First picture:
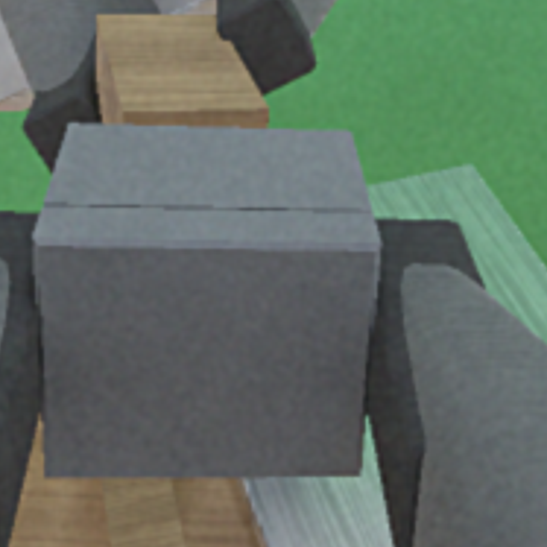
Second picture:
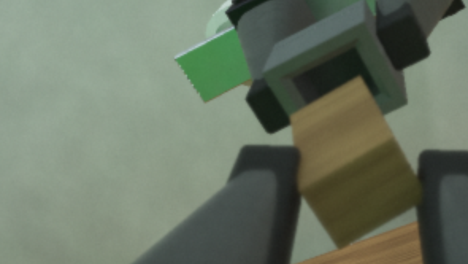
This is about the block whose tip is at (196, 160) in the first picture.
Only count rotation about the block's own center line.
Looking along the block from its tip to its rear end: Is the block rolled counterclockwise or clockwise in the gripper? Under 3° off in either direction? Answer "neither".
clockwise
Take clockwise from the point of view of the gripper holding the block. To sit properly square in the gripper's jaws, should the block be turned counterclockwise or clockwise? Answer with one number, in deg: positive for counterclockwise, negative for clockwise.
-31
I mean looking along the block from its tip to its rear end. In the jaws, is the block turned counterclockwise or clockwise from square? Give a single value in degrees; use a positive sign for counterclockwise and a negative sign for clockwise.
-31
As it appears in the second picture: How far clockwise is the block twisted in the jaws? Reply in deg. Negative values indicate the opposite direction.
-31
